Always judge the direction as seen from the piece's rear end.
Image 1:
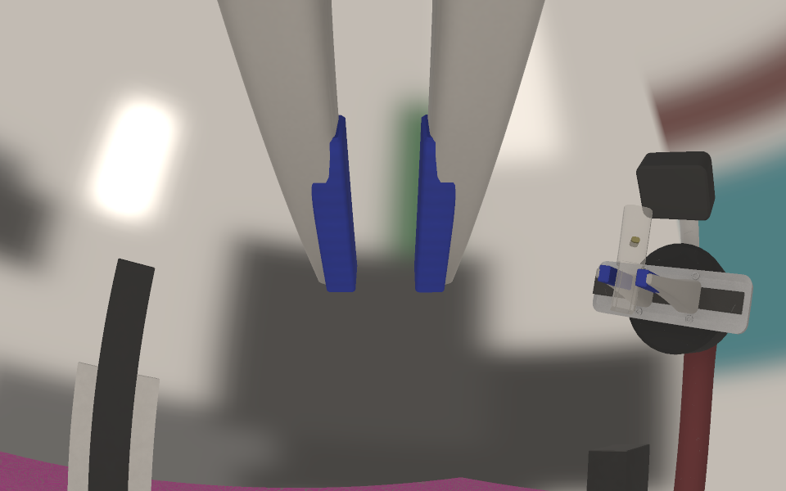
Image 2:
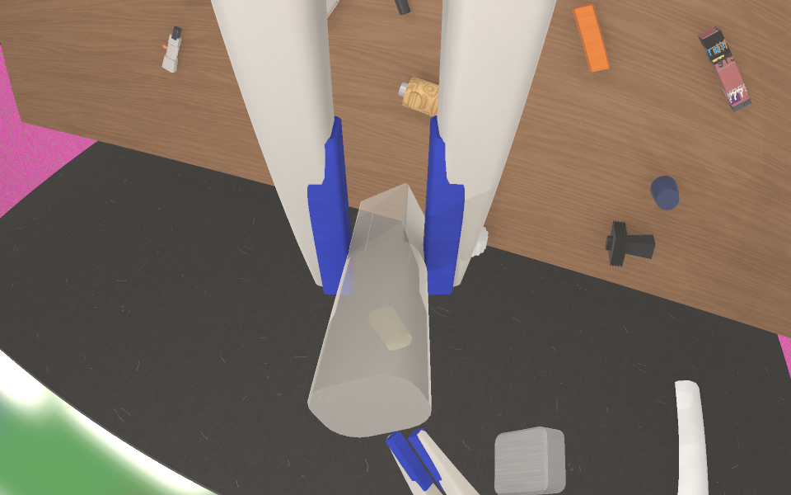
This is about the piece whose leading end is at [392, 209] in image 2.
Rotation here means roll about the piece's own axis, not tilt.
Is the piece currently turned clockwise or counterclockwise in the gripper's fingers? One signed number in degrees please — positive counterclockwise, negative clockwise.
26
